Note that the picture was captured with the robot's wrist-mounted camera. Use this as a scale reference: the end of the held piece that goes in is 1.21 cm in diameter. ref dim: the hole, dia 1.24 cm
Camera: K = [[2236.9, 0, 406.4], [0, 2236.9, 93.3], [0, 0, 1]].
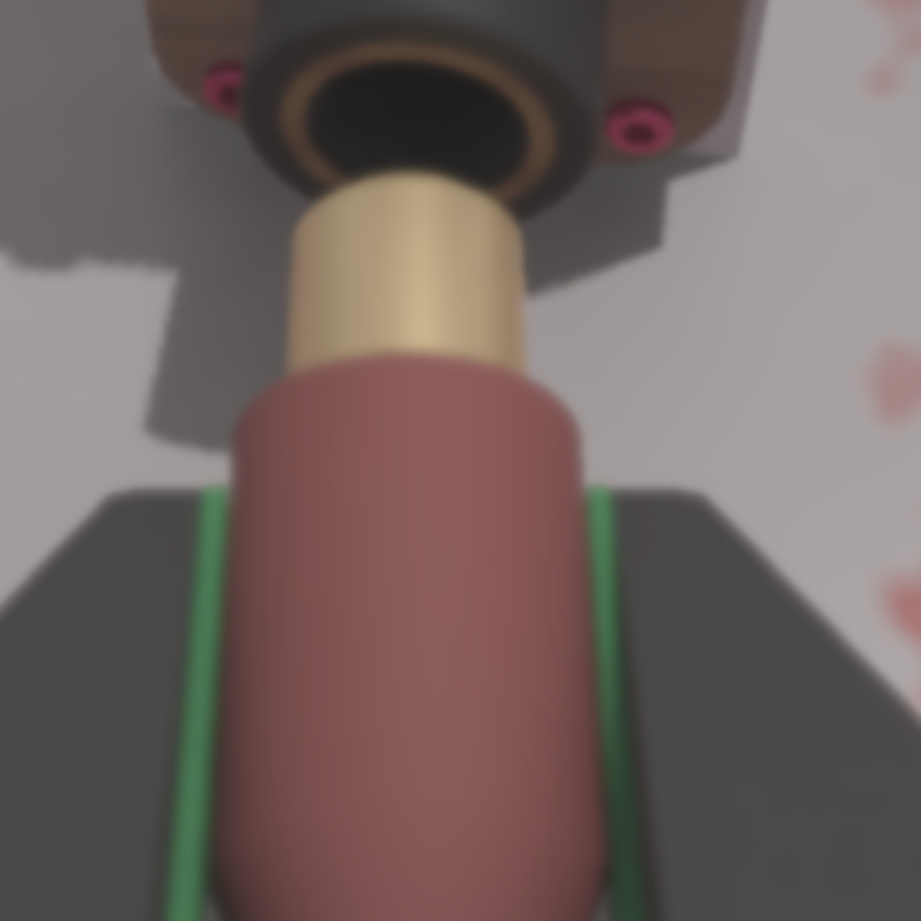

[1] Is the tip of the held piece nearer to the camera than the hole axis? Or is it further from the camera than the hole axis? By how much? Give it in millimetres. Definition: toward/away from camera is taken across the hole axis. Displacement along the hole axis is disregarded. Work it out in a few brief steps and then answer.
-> Tip at (406, 223), hole at (416, 132)
Gap along the axis ≈ 4.7 mm
Pushed straight in, it lands at (417, 152)
Its miss has a component of 19.7 px further from the camera
Scale that way ≈ 11.2 px/mm
Offset = 19.7 / 11.2 = 1.8 mm
Answer: further, 1.8 mm
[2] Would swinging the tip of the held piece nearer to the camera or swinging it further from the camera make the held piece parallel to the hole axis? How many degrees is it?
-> nearer, 3 degrees
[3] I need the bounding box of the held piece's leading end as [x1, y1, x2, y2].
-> [327, 173, 485, 269]
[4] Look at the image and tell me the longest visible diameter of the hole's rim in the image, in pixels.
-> 229 px
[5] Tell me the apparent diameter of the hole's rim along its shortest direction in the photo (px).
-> 139 px
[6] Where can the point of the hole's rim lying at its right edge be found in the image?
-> (530, 148)
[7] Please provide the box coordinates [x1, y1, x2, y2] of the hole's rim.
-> [303, 58, 530, 200]
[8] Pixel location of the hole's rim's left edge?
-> (303, 115)
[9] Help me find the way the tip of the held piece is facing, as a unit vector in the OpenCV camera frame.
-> [0.00, -0.76, 0.65]
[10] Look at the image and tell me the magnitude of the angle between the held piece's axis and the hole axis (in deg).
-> 7 degrees
